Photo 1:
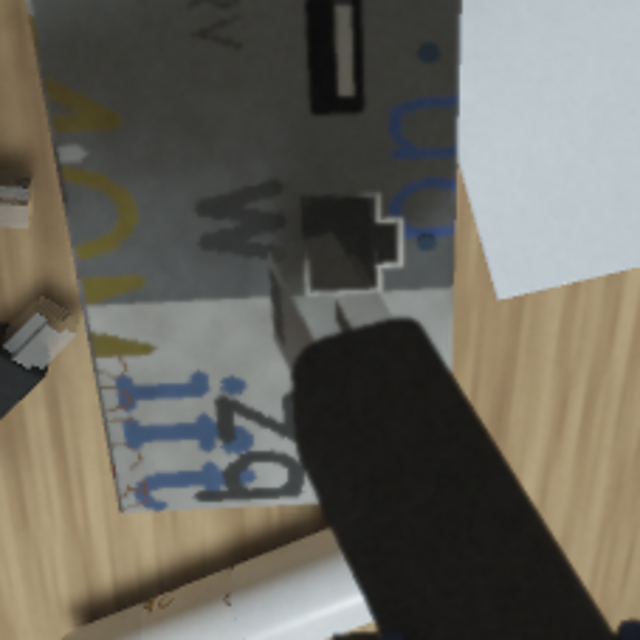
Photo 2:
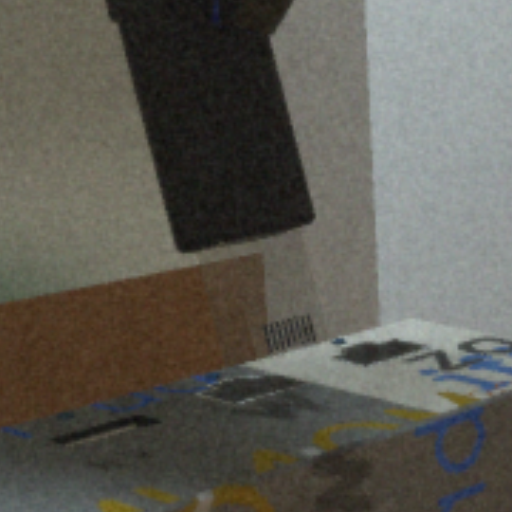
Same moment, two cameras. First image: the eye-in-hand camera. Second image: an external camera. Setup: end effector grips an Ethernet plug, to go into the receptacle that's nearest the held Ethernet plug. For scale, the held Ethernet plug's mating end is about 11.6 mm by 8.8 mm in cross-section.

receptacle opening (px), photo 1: [342, 245]
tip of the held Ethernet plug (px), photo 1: [301, 285]
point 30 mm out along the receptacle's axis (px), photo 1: [358, 476]
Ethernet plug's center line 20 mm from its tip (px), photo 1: [378, 428]
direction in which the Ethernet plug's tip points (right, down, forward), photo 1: [-0.34, -0.53, 0.77]
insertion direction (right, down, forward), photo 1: [-0.03, -0.57, 0.82]
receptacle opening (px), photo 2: [254, 388]
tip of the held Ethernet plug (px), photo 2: [278, 354]
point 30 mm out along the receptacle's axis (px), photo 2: [238, 152]
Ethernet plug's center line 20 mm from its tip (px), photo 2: [237, 199]
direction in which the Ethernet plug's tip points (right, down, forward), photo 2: [0.25, 0.97, 0.01]
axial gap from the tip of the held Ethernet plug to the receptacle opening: 5 mm
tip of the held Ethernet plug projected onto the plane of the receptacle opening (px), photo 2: [280, 392]
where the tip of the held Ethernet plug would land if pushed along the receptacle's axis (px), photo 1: [300, 253]
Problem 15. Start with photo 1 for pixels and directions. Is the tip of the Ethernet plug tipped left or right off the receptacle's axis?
left
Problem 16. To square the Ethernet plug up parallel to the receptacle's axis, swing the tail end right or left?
left
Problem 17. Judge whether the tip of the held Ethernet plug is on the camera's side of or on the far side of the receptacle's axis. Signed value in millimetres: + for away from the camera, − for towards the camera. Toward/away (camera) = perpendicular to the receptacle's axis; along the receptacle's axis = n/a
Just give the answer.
+1
